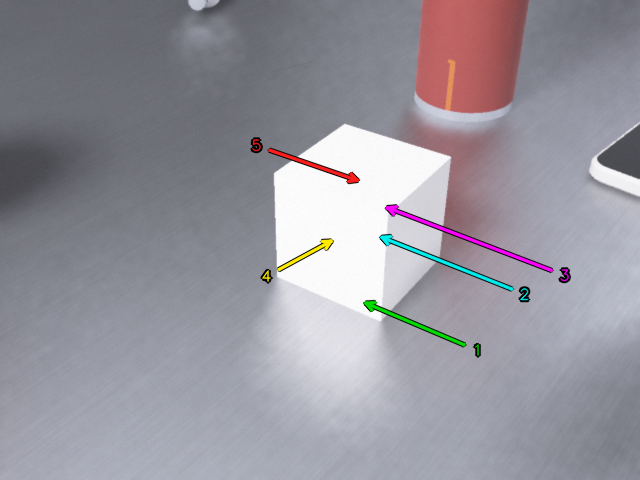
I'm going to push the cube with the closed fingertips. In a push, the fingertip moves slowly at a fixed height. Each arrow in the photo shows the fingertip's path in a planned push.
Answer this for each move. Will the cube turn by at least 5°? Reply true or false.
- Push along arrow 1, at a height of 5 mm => true
